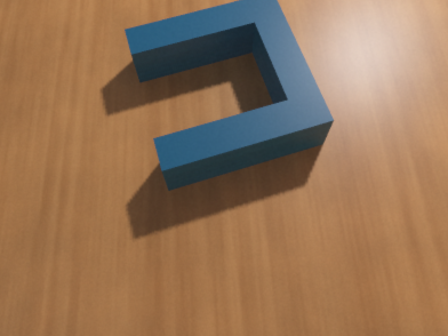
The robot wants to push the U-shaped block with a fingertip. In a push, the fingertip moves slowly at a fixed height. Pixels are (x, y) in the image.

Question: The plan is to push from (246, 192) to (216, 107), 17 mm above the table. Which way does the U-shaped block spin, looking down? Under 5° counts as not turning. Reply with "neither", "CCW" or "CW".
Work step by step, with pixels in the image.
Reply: In the image, it goes mostly up.
The center of mass is at (237, 82).
The push's line passes left of the center of mass.
Pushing up, left of the center of mass, turns it clockwise.
Answer: CW
